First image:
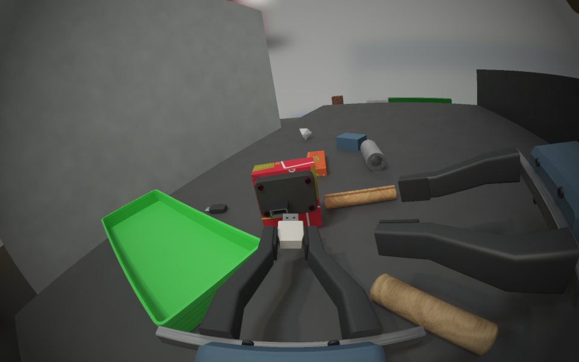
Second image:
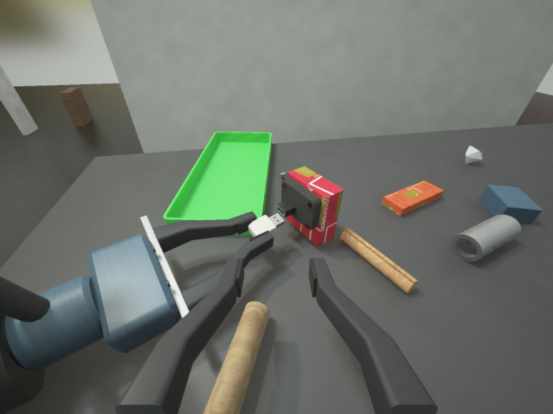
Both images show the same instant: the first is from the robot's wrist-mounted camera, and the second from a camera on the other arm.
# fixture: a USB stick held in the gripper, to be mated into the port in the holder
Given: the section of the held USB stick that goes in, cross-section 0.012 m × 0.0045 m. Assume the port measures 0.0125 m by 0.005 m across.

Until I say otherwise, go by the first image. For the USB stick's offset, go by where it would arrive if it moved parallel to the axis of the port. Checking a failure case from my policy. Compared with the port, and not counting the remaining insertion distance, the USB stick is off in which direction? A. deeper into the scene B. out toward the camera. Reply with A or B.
B
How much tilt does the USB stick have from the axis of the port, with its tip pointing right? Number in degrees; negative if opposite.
-1
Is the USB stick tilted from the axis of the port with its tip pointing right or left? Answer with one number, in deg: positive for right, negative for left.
-1
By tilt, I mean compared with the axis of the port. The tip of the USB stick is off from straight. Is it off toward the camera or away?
toward
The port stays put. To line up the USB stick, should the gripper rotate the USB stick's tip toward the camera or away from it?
Rotate the tip 5° away from the camera.
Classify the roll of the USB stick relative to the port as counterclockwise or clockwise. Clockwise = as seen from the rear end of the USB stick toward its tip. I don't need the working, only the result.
Clockwise
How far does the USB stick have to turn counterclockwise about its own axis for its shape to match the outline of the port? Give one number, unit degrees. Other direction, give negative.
9
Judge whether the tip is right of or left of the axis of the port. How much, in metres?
0.0093 m right
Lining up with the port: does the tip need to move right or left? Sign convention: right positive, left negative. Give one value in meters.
-0.0093
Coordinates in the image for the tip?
[290, 215]
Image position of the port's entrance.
[279, 212]
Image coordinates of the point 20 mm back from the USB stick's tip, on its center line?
[290, 232]
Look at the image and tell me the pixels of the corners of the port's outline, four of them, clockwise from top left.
[270, 211], [286, 209], [287, 214], [272, 216]
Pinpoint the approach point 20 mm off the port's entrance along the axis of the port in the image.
[277, 227]
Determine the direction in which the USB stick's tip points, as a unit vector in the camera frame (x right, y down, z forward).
[-0.01, -0.48, 0.87]
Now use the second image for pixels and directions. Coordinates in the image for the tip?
[281, 218]
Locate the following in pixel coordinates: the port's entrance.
[280, 211]
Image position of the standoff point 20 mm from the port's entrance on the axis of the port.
[263, 218]
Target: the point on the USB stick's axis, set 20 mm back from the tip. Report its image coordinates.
[263, 227]
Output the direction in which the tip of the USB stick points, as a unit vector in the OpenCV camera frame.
[0.82, -0.41, 0.40]
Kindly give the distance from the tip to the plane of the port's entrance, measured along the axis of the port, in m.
0.0061
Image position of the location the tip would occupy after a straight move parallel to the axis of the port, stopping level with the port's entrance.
[286, 215]
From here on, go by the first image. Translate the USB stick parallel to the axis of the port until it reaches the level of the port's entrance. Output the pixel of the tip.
[290, 211]
